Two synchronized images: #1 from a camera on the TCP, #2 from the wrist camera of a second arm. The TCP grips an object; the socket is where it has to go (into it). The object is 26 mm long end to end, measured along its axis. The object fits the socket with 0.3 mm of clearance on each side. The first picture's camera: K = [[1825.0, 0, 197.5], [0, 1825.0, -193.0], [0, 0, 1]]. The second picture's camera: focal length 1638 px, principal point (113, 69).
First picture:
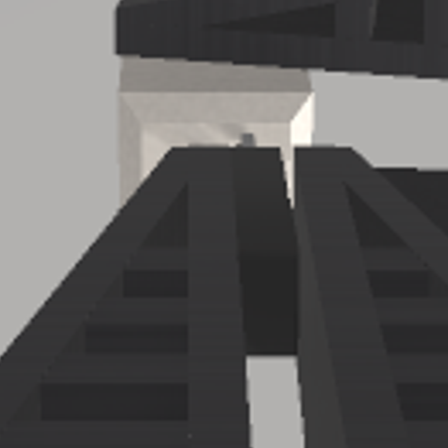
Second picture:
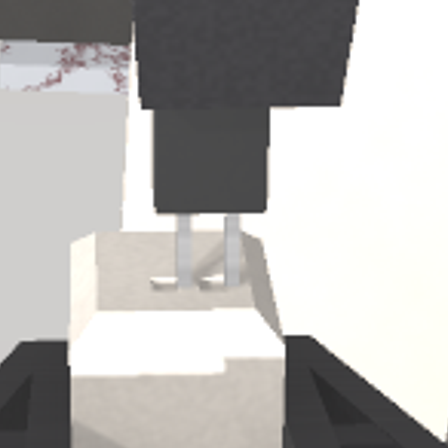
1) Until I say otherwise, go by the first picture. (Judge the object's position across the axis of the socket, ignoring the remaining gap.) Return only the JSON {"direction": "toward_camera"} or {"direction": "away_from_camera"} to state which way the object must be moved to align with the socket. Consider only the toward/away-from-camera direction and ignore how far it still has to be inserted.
{"direction": "away_from_camera"}
